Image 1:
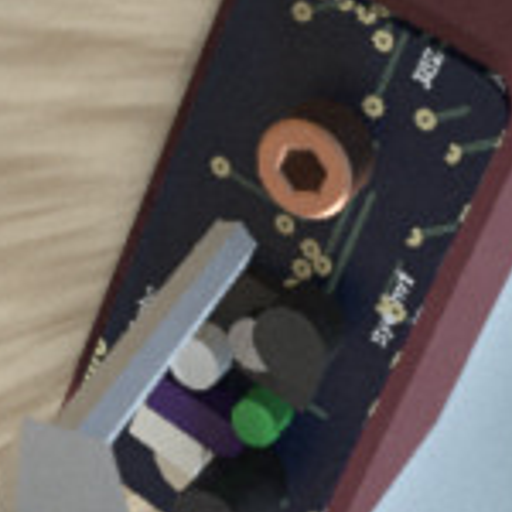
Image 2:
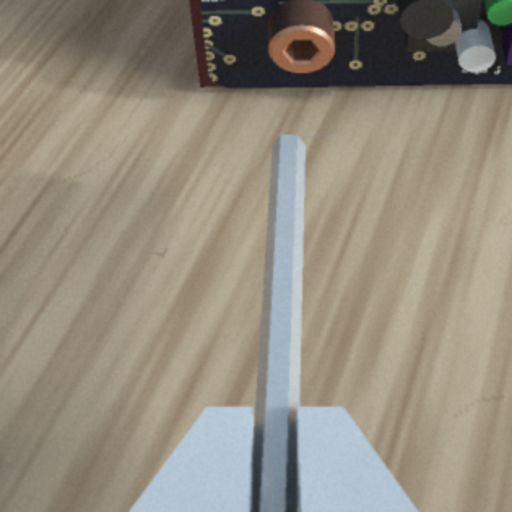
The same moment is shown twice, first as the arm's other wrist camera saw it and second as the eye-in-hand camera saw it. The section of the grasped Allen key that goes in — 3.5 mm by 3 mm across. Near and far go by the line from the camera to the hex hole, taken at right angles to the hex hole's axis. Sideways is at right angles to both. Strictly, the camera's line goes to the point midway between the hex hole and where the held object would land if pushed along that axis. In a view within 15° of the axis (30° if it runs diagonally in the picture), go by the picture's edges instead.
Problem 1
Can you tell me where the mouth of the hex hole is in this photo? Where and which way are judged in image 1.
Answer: (301, 171)
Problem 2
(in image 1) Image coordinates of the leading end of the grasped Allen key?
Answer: (232, 240)
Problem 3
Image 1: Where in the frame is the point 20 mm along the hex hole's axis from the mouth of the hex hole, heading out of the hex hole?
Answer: (180, 280)
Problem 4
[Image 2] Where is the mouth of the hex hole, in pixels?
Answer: (301, 52)
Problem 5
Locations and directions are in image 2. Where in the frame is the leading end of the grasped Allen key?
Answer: (288, 143)
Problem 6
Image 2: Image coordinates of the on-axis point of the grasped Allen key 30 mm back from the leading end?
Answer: (277, 407)
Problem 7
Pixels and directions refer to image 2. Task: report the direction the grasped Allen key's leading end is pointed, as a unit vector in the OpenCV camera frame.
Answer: [0.04, -0.60, 0.80]
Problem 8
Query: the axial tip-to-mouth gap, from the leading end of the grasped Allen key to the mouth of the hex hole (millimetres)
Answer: 15 mm
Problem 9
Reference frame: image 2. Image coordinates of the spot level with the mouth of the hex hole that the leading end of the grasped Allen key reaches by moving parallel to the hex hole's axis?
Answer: (288, 46)
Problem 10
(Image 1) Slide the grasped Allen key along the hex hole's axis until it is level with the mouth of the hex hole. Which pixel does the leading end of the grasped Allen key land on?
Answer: (319, 162)
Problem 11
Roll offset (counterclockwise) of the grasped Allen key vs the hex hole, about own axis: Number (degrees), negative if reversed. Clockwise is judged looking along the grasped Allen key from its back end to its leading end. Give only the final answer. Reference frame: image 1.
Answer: -2
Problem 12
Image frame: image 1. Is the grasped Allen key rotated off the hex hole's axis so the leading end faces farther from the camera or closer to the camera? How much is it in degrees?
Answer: Farther, 4°
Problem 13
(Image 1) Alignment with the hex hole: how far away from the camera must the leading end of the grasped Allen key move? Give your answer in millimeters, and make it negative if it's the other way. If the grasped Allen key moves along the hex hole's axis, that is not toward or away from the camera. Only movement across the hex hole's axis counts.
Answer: 2
